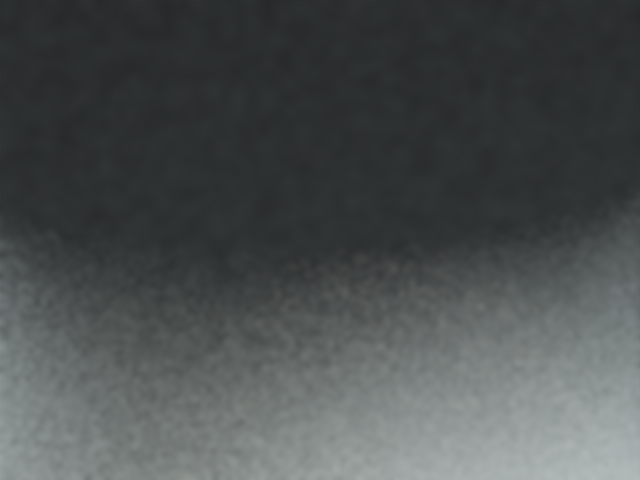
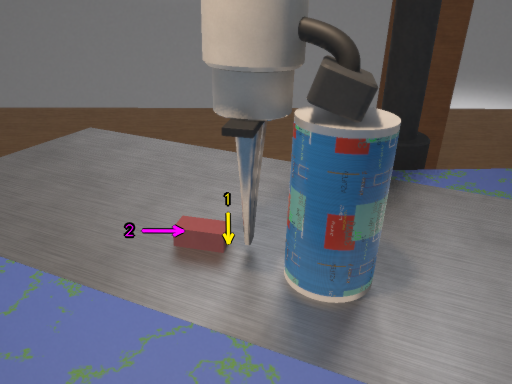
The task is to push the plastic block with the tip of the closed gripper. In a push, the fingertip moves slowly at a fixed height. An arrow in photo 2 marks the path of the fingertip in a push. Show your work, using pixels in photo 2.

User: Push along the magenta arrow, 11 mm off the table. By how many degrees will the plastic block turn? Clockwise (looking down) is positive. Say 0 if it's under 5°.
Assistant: Center of mass: [202, 233]
Path: [143, 230] to [182, 230]
The line of the push goes through the center of mass.
That leaves almost no lever to turn it.
Answer: 0
